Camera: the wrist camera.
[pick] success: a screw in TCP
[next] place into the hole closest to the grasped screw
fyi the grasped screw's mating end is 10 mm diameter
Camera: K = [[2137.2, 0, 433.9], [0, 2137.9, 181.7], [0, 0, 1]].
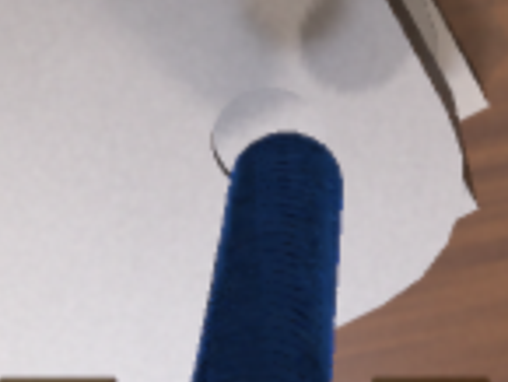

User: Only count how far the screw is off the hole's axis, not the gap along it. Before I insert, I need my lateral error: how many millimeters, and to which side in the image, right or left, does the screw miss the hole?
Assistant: 1.7 mm, right
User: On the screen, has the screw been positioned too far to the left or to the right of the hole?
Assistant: It has been positioned too far to the right.
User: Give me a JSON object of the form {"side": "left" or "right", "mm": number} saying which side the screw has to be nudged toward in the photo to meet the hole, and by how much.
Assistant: {"side": "left", "mm": 1.7}
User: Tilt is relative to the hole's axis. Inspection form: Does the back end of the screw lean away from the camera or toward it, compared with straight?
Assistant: The back end leans 2° away from the camera.
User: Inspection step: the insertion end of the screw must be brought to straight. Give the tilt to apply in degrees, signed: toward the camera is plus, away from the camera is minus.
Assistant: -2°
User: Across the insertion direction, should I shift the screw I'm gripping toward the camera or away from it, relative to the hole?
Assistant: I should shift it away from the camera.
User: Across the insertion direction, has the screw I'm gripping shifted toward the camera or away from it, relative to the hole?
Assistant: It has shifted toward the camera.
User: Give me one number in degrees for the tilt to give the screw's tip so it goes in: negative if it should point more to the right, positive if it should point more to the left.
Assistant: +2°
